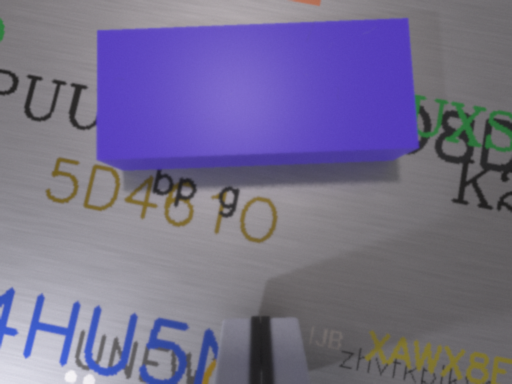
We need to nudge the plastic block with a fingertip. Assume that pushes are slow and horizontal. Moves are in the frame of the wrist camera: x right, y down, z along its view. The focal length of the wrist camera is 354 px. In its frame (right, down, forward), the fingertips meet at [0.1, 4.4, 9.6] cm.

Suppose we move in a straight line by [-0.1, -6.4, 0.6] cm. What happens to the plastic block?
It slides along with almost no turn.

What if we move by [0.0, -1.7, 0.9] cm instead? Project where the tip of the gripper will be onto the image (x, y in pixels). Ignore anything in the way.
[261, 280]
